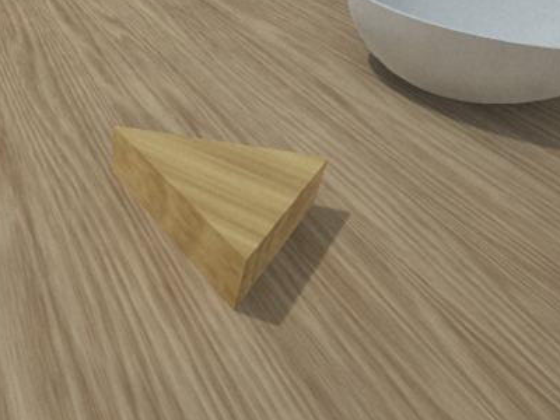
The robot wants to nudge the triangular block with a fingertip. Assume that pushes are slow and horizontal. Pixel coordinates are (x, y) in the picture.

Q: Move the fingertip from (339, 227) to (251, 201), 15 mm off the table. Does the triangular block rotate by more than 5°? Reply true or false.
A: false

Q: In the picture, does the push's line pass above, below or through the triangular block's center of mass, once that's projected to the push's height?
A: Through it

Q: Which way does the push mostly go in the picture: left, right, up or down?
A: left
